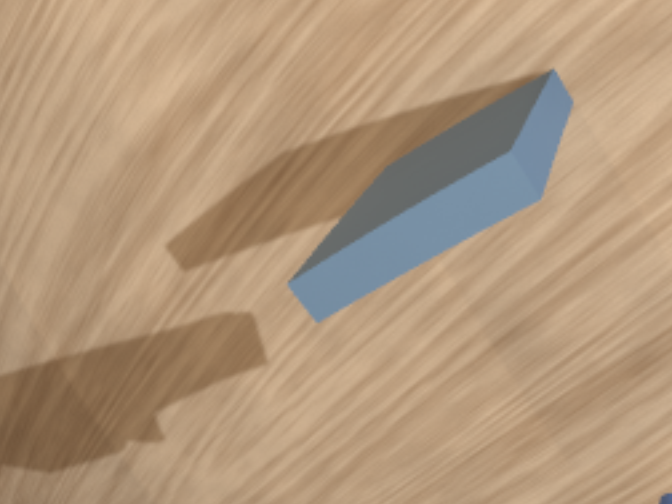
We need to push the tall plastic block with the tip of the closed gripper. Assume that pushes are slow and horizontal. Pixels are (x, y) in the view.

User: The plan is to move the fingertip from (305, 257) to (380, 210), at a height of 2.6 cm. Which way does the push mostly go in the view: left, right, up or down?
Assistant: right

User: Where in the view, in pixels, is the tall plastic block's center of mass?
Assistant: (445, 178)

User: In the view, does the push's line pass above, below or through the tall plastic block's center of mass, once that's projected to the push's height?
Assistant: Through it

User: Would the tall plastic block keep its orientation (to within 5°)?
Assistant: Yes
